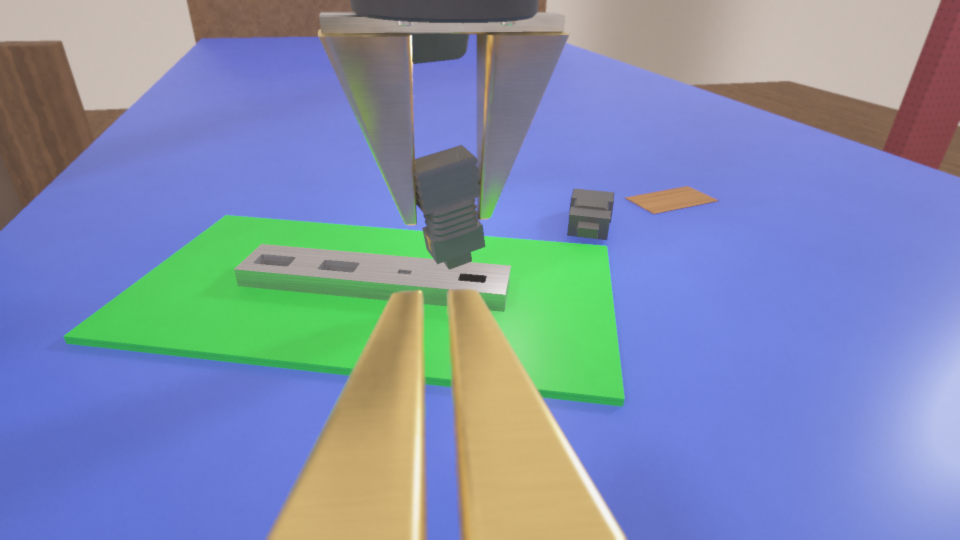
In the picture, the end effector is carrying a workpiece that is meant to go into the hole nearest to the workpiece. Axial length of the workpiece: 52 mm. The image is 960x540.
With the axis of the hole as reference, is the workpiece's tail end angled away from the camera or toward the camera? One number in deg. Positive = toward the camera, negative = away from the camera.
+8

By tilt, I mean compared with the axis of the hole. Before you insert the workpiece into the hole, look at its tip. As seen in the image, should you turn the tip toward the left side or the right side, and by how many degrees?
The left side, 7 degrees

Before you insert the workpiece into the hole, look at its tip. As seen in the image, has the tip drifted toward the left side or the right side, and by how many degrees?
The right side, 7 degrees

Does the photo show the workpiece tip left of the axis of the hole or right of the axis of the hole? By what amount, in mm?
Left, 6.7 mm

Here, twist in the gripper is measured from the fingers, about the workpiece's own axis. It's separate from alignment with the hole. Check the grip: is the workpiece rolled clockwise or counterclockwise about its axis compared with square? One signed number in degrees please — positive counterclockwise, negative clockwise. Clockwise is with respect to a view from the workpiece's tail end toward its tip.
+12

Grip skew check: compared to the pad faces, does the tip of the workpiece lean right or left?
Right

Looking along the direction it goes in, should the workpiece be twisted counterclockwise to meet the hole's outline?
No.

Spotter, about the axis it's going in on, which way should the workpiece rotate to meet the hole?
Clockwise

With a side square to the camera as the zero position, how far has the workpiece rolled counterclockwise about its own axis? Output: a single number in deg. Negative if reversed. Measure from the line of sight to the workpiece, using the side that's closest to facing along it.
+18

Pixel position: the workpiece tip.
(458, 262)

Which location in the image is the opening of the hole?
(472, 278)

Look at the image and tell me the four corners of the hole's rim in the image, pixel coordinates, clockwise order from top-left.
(460, 273), (487, 275), (485, 283), (457, 280)

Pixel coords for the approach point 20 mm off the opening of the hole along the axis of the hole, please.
(473, 239)

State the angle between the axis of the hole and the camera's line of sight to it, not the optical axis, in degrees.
60°

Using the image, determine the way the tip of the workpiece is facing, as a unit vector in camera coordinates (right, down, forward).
[0.11, 0.78, 0.61]

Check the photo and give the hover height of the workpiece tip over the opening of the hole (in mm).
8.8 mm

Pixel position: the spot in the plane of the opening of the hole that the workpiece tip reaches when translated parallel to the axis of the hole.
(458, 279)
